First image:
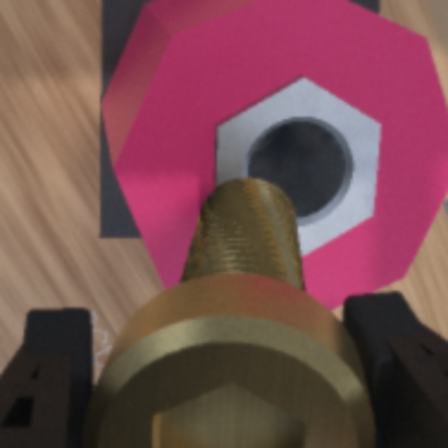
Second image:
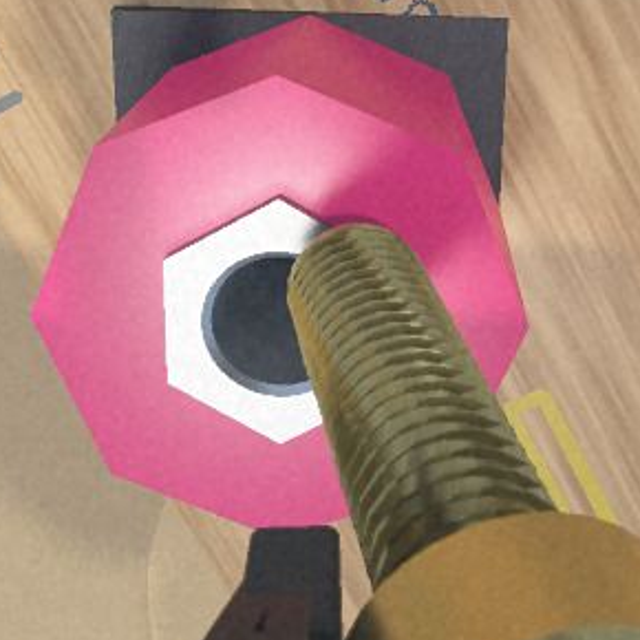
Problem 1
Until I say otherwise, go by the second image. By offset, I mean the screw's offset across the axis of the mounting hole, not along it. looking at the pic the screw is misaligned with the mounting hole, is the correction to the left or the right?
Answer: to the left
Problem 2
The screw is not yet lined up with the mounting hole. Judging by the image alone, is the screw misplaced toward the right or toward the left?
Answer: Toward the right
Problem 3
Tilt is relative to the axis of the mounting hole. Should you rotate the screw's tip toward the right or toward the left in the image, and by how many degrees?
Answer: Toward the right, 13°
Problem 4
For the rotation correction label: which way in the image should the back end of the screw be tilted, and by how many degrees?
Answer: Left, 13°
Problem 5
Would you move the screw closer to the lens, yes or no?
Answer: No
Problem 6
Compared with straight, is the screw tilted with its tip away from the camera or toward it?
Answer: It's tilted with its tip toward the camera.
